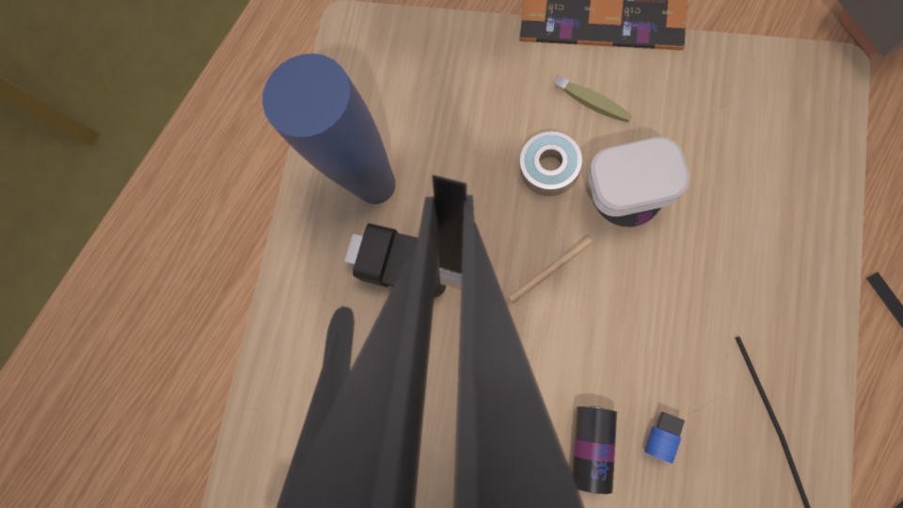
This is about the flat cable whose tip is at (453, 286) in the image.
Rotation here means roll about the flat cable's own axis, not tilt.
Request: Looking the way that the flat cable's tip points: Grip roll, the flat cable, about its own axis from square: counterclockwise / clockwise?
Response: clockwise
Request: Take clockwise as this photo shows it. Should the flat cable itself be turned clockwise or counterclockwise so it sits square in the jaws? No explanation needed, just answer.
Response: counterclockwise
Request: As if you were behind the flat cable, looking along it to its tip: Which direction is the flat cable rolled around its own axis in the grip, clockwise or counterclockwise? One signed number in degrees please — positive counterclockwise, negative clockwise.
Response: -18.4
